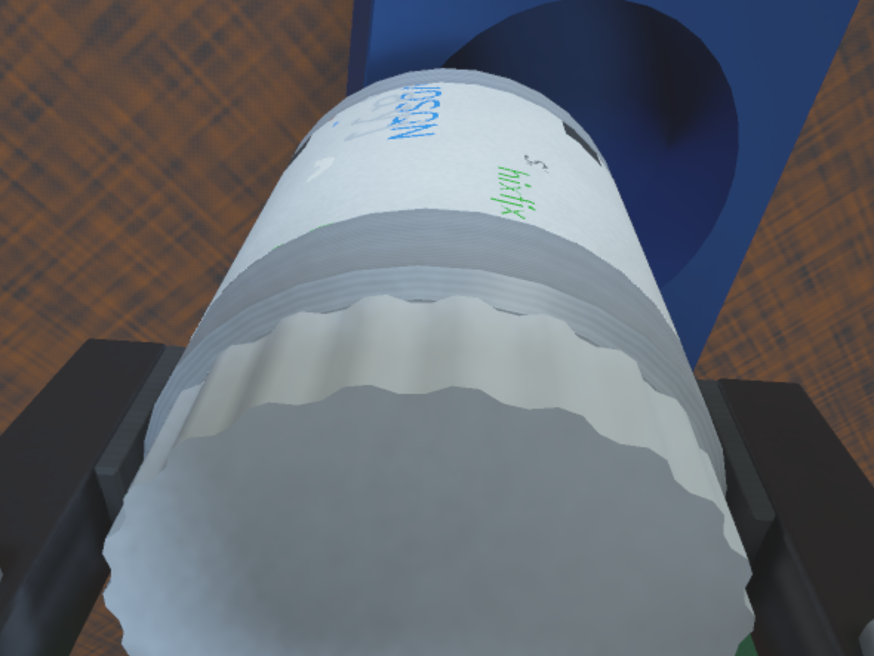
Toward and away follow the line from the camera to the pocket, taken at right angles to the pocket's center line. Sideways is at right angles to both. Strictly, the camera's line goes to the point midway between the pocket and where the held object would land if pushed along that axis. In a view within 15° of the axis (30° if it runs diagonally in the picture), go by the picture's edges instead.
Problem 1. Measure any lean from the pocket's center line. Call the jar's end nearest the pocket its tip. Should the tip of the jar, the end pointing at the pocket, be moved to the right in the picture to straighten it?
No
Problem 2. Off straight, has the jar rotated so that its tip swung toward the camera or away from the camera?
Away from the camera
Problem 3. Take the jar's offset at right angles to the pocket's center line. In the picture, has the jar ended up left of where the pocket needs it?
Yes
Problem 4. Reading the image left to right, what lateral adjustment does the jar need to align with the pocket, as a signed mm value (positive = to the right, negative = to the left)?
+22.3 mm
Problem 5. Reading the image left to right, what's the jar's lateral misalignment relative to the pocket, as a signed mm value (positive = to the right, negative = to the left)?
-22.3 mm
